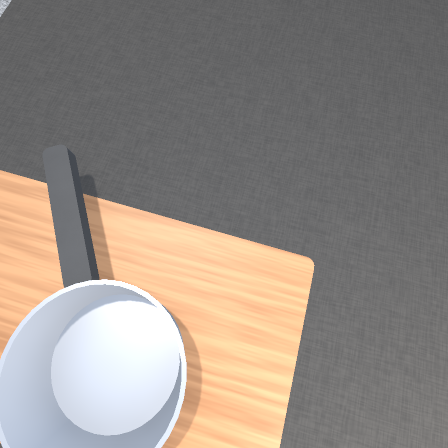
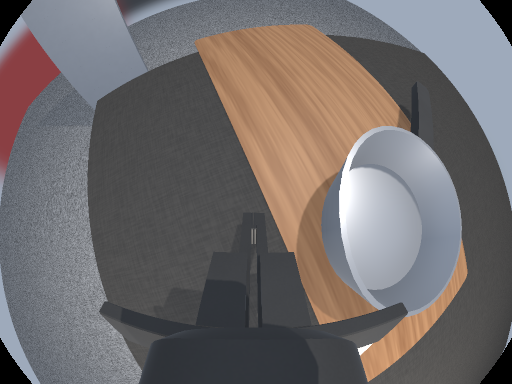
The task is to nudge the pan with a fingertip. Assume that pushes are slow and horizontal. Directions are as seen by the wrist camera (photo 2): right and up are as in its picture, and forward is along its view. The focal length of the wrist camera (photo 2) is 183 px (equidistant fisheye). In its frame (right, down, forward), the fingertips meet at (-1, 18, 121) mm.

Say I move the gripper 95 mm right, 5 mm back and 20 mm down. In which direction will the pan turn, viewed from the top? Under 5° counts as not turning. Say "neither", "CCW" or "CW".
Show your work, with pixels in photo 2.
The push goes from (253, 219) to (377, 241).
In photo 2, it goes mostly right.
The center of mass is at (397, 211). Projected to the push's height, it's at (393, 212).
The push's line passes below the center of mass.
Pushing right, below the center of mass, turns it counterclockwise.
Answer: CCW

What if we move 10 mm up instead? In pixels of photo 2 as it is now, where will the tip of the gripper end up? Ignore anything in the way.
(253, 205)

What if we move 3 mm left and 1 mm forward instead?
(248, 219)
